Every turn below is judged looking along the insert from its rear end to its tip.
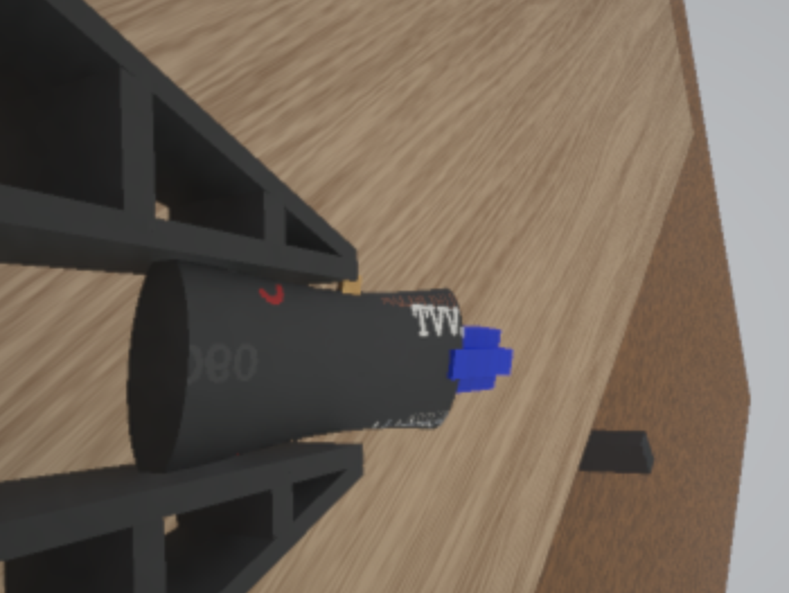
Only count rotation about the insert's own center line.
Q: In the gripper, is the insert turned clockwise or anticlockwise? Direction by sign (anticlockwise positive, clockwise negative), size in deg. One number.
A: -10

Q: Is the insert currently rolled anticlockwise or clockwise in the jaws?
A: Clockwise
